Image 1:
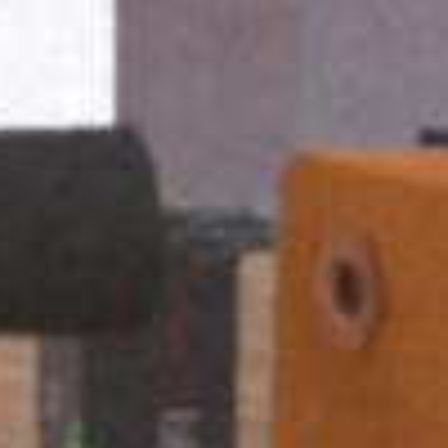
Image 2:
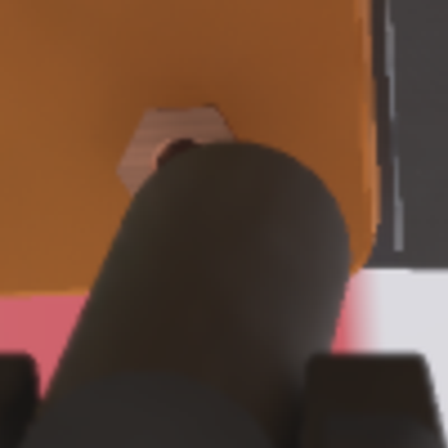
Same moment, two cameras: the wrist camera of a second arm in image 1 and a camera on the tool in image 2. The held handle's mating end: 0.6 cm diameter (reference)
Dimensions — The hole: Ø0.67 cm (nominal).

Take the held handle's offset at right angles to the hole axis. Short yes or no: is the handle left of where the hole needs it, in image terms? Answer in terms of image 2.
No
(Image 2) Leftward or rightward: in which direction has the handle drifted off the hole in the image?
Rightward
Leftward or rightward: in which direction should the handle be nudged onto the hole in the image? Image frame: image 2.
Leftward
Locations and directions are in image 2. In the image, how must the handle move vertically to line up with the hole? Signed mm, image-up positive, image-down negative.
+5.8 mm
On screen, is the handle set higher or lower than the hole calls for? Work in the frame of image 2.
lower
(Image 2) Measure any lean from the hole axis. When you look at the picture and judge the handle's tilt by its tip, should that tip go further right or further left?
The tip should go further right.
